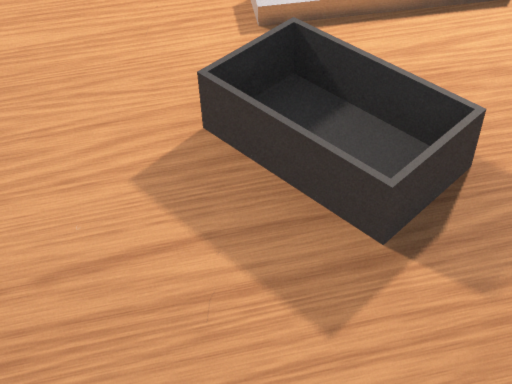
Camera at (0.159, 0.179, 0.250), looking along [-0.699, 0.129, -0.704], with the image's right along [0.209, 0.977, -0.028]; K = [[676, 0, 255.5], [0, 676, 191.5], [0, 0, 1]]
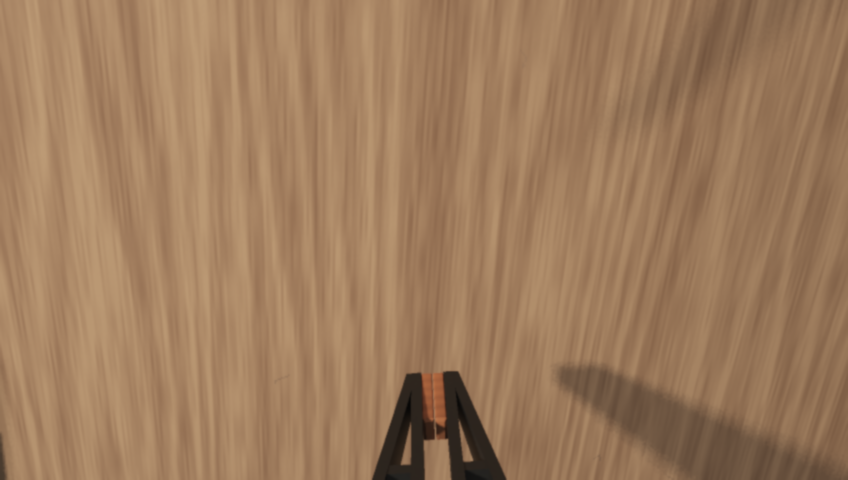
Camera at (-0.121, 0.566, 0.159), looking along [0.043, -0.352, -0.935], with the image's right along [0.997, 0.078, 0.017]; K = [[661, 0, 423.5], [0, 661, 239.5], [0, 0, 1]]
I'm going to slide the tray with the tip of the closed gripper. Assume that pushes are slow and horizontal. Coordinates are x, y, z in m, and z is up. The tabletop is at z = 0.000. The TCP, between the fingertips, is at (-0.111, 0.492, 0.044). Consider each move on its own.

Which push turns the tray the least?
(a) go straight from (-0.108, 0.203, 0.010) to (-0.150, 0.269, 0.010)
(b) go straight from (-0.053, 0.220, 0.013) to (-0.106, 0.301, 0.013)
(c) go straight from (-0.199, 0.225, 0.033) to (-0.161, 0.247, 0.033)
(c)
